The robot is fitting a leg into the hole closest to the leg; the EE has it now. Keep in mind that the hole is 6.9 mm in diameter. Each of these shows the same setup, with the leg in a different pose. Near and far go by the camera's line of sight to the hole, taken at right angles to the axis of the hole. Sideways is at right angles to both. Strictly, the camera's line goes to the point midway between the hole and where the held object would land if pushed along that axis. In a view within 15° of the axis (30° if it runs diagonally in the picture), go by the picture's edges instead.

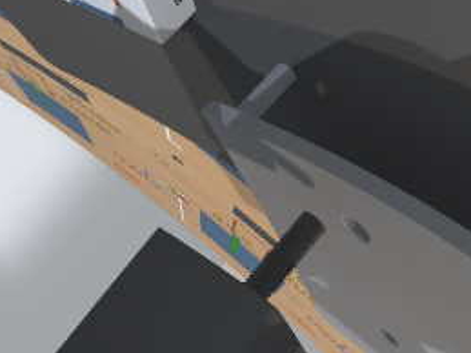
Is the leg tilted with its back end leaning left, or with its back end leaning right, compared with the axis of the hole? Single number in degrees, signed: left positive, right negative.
-0.6
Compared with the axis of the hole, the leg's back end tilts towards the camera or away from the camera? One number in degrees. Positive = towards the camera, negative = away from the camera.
+0.9
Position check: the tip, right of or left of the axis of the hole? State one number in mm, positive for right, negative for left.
-7.0
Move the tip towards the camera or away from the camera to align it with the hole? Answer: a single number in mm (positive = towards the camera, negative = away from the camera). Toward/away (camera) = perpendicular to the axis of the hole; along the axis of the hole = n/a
-3.3
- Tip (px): (314, 221)
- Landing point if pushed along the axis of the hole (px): (332, 200)

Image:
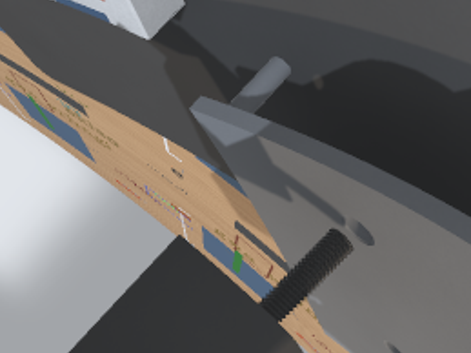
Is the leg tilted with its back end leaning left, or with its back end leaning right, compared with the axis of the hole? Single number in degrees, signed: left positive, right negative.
+4.2
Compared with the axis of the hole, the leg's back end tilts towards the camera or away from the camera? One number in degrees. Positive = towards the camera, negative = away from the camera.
-3.6
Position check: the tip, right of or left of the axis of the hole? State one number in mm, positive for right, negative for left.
-1.2
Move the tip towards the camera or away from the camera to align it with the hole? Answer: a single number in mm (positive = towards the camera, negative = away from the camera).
+1.5
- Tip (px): (342, 239)
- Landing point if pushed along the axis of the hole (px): (351, 228)
